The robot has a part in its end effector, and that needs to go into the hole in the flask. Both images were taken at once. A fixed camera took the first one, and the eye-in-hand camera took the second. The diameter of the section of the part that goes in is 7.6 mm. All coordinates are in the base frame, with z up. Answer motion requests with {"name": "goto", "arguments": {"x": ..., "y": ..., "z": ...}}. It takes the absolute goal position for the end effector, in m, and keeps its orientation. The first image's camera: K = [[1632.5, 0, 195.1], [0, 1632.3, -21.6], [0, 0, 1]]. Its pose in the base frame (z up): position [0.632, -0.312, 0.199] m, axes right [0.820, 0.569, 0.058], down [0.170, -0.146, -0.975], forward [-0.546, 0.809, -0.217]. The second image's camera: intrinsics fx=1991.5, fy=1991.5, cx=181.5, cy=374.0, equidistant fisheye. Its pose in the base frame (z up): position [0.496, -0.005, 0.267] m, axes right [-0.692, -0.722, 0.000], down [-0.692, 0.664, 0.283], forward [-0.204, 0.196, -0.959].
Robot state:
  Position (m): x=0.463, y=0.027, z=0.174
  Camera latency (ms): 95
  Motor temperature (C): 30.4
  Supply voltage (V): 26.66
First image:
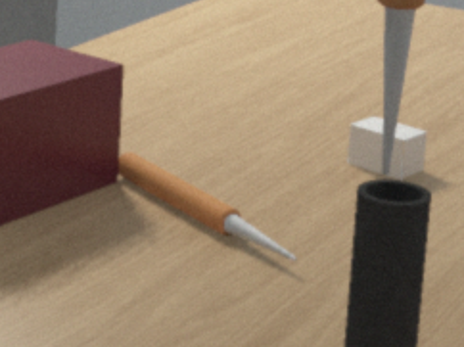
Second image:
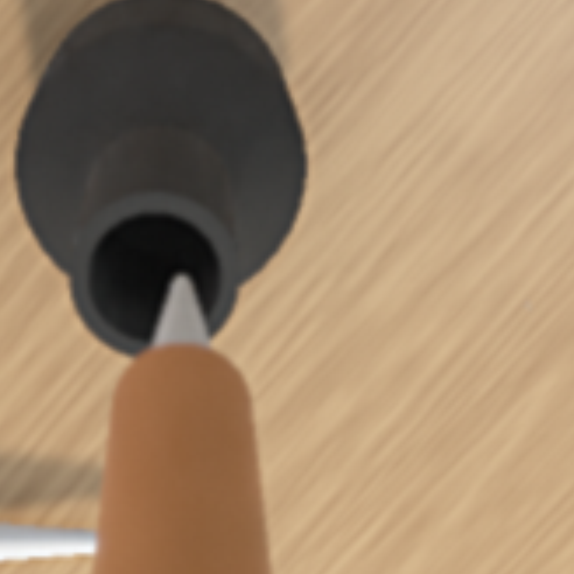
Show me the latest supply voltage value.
26.66 V
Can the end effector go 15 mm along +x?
{"name": "goto", "arguments": {"x": 0.478, "y": 0.027, "z": 0.174}}
